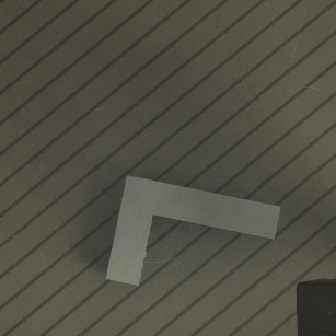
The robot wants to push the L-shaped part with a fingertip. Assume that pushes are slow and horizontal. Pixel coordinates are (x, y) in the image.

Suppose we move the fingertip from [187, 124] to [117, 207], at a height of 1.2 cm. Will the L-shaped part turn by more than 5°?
Yes.
